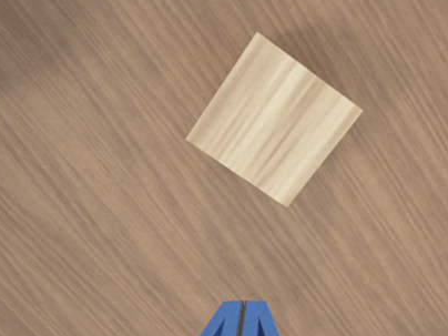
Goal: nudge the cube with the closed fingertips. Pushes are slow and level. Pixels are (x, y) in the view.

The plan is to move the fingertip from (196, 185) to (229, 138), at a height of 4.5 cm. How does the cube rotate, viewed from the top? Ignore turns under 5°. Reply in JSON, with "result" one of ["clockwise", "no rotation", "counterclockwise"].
{"result": "clockwise"}
